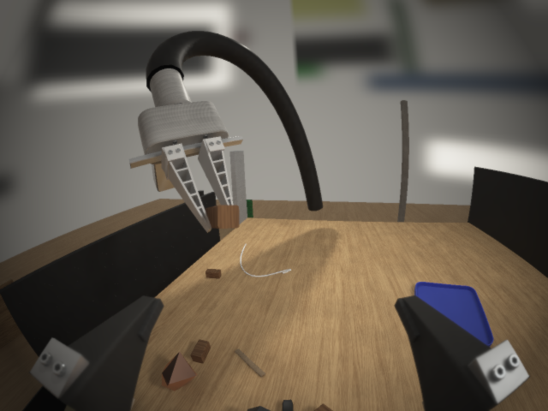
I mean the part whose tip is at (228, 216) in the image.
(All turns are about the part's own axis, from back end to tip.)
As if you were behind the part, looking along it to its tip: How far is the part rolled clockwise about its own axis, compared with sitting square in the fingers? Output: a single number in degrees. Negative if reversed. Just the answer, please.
-18
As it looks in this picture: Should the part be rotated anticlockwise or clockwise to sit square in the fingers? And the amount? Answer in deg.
anticlockwise, 18°
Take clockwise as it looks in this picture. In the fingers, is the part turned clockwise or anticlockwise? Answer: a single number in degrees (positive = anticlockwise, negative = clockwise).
-18
